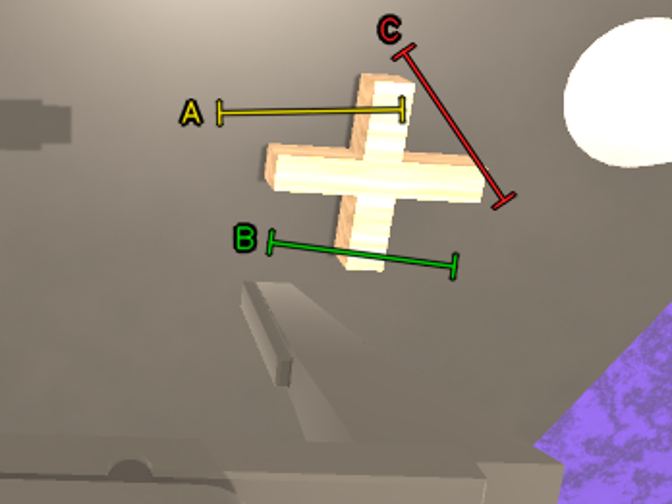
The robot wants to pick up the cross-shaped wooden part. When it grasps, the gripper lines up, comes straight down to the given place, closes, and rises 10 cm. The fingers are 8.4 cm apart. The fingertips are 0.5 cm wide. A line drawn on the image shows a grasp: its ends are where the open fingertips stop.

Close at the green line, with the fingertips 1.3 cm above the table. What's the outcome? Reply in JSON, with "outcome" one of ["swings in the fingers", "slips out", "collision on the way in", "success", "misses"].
{"outcome": "success"}
